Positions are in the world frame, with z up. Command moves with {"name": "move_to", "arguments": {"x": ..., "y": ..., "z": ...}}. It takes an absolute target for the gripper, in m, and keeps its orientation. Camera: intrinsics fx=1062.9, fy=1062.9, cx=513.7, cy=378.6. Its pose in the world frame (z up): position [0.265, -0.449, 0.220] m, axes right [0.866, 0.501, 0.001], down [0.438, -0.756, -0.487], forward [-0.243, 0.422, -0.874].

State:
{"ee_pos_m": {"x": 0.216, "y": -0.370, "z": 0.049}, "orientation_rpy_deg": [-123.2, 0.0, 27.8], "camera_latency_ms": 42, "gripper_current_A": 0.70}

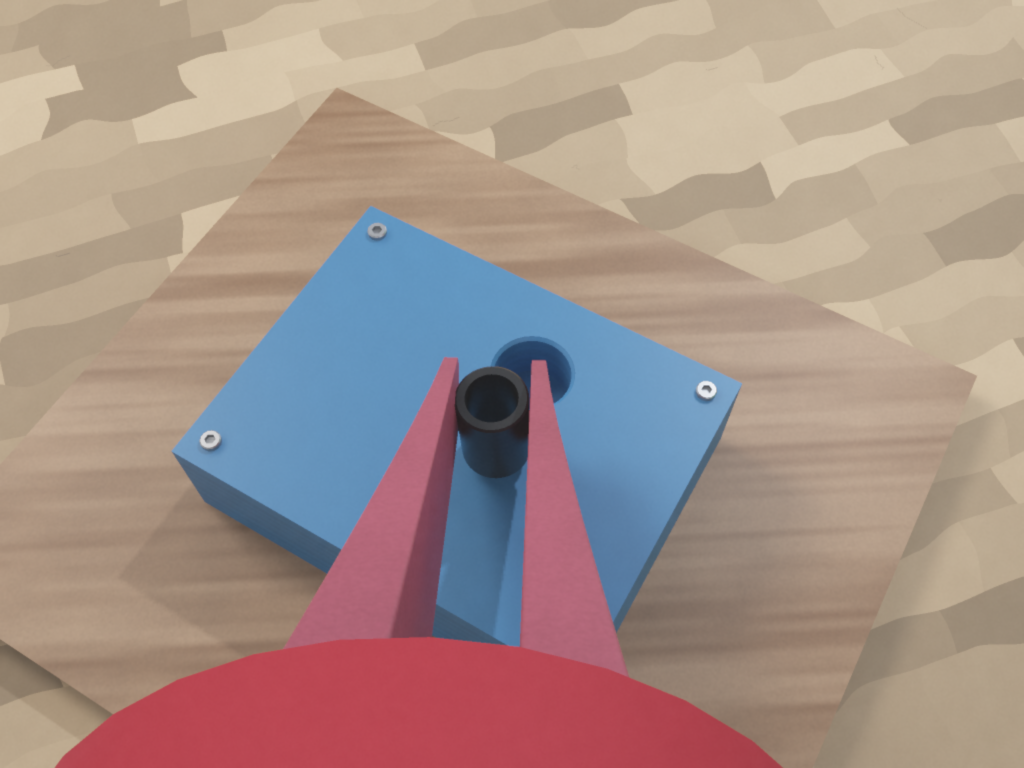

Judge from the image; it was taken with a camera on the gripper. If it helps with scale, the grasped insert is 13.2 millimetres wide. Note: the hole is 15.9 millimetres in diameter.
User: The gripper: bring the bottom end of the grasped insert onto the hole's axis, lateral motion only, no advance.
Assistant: {"name": "move_to", "arguments": {"x": 0.213, "y": -0.351, "z": 0.049}}
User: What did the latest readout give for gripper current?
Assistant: 0.70 A
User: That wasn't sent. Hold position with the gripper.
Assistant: {"name": "move_to", "arguments": {"x": 0.216, "y": -0.370, "z": 0.049}}
